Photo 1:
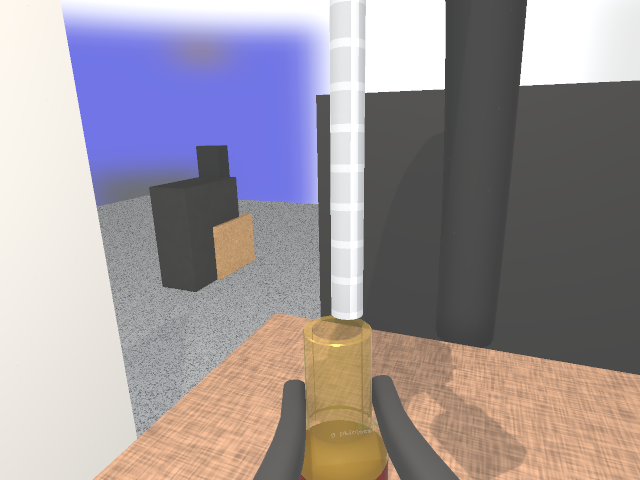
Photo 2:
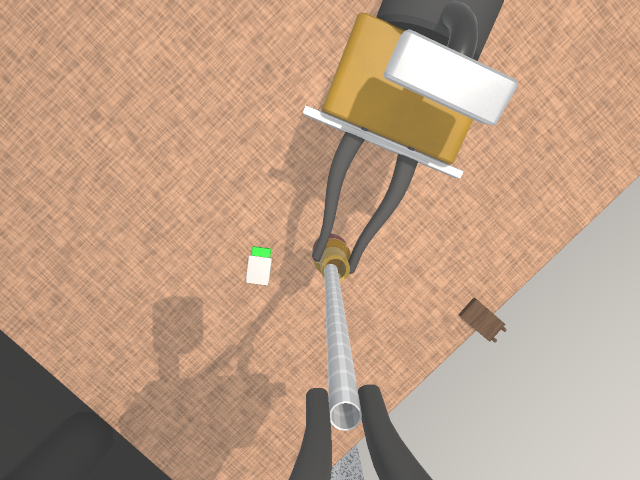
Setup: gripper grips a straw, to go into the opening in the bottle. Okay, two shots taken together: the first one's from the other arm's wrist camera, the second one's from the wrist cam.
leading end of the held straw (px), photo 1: [347, 313]
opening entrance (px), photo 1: [337, 328]
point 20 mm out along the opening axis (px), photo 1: [335, 263]
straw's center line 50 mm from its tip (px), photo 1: [347, 138]
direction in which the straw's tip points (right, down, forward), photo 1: [0.01, 0.98, 0.19]
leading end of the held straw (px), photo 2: [330, 270]
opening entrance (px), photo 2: [335, 269]
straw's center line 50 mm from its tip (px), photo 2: [333, 293]
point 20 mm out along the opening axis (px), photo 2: [337, 276]
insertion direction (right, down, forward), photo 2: [-0.03, -0.16, 0.99]
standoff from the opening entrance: 4.0 mm
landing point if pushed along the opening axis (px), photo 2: [330, 269]
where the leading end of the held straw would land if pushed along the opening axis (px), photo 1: [347, 326]

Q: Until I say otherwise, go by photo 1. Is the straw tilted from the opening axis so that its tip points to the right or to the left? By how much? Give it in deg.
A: left, 1°

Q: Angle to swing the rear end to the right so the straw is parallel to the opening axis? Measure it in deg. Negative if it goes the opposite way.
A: -1

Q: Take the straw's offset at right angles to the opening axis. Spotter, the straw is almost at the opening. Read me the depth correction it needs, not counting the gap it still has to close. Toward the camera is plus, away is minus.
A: +1.4 mm

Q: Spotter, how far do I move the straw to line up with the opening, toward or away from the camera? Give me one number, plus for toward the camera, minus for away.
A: +1.4 mm

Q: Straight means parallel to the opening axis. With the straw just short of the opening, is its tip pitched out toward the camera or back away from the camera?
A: Out toward the camera

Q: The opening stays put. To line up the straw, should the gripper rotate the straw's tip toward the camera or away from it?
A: Rotate the tip 2° away from the camera.

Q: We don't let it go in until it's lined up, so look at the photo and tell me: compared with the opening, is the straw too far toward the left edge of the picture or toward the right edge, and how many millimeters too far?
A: Toward the right edge, 3.0 mm

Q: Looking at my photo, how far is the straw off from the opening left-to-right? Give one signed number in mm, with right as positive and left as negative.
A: +3.0 mm

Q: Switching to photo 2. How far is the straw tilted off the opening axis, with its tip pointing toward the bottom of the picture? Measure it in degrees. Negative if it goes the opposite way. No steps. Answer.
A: -1
